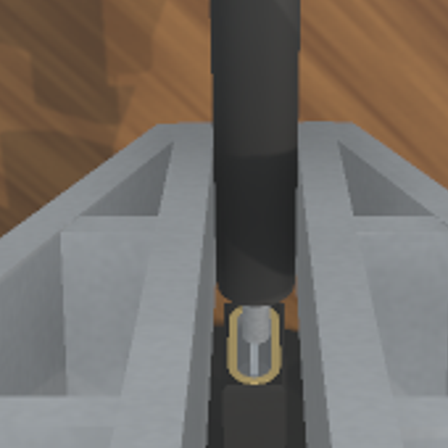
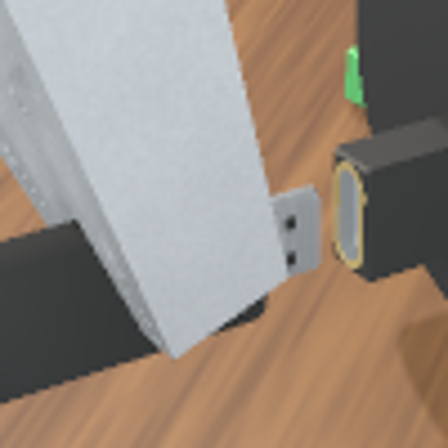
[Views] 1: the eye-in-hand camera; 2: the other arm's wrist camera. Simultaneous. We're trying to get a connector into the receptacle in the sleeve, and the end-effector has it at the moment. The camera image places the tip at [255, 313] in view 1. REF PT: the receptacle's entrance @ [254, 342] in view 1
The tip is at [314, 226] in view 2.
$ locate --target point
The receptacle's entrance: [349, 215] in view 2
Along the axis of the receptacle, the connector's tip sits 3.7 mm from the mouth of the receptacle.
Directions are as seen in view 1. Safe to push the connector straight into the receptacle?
Yes. It's lined up and straight, so slide it straight in.
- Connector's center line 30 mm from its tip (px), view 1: [255, 41]
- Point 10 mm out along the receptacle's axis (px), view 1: [253, 263]
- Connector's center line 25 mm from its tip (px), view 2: [67, 302]
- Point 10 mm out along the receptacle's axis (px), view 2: [255, 244]
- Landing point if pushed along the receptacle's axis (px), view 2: [348, 216]
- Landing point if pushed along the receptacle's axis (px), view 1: [256, 342]
